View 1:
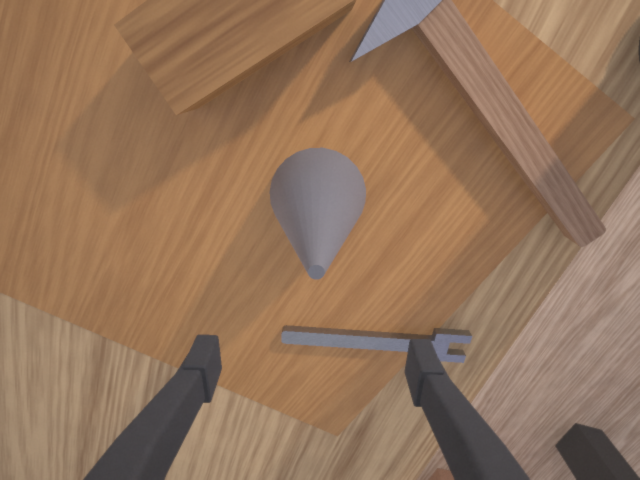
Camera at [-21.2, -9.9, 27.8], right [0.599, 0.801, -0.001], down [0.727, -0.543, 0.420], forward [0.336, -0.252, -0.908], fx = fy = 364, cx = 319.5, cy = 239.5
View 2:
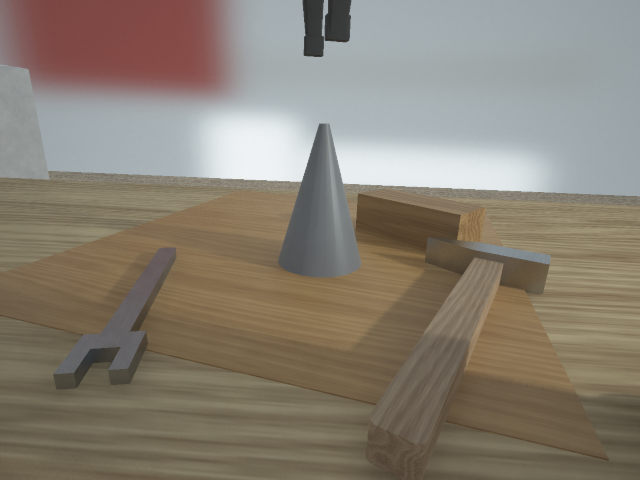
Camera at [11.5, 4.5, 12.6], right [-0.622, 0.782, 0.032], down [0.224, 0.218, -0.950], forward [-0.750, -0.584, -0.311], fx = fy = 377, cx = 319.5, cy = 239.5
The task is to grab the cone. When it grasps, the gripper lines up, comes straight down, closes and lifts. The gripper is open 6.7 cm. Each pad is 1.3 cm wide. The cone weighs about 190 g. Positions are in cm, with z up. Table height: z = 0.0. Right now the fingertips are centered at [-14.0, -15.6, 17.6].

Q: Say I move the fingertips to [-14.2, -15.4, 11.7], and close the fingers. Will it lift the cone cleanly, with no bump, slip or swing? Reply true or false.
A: true

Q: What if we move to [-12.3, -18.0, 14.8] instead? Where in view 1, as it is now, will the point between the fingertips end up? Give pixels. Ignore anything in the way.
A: [294, 358]

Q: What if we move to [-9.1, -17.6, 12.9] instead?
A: [340, 366]
